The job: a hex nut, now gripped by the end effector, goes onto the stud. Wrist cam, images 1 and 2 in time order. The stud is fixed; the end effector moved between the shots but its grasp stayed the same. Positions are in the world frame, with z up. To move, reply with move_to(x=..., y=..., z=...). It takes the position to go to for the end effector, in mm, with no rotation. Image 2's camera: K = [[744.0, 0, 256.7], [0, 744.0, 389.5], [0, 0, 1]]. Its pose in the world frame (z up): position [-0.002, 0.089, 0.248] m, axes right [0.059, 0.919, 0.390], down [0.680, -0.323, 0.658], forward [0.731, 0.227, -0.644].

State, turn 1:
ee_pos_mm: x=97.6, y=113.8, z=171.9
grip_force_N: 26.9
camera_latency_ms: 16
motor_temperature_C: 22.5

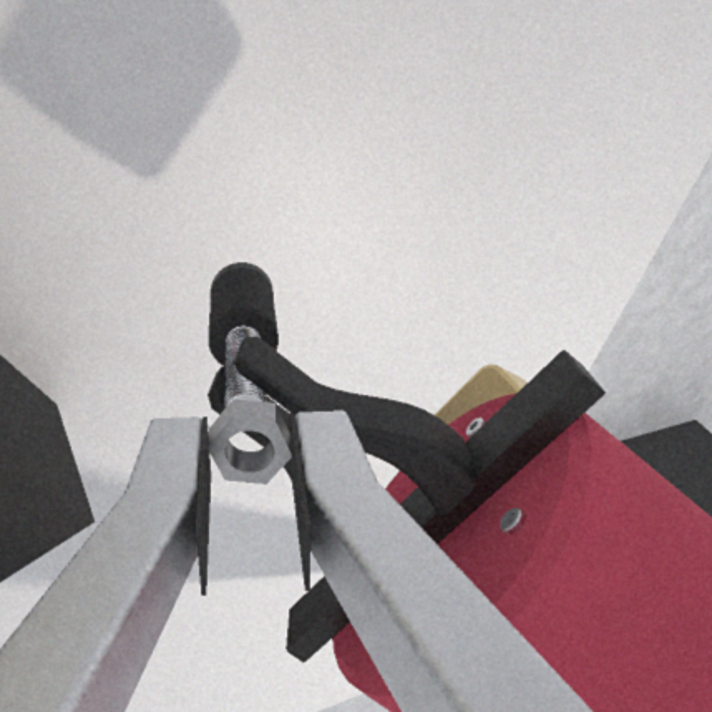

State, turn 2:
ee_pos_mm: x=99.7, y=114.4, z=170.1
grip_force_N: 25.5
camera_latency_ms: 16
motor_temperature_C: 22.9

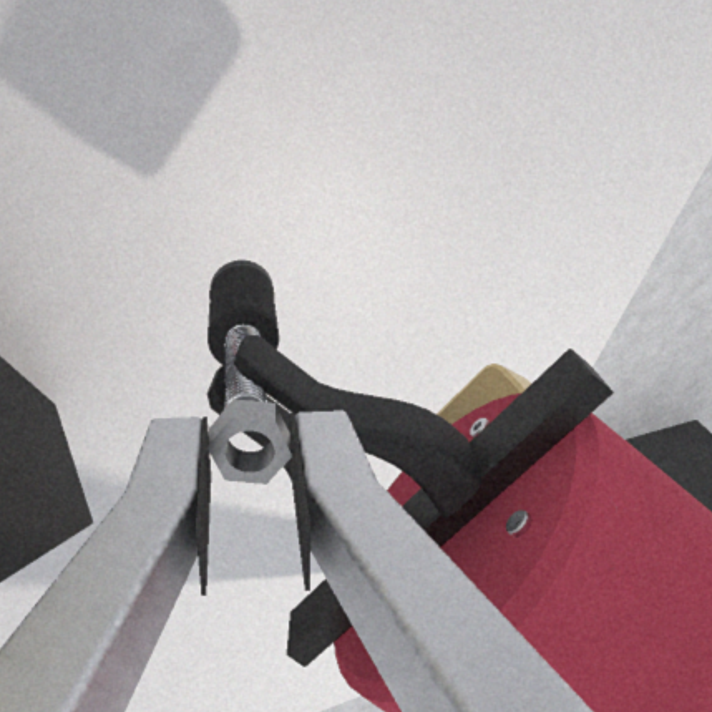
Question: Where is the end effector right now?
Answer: x=99.7, y=114.4, z=170.1
